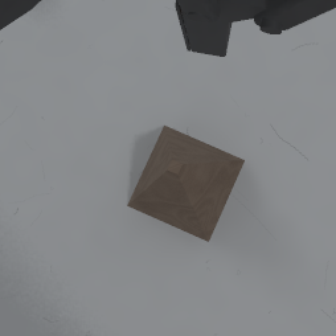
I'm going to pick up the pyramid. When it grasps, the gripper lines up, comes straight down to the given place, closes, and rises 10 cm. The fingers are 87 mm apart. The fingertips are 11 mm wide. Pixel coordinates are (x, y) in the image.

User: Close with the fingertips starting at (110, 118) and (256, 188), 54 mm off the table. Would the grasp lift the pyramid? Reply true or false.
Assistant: true
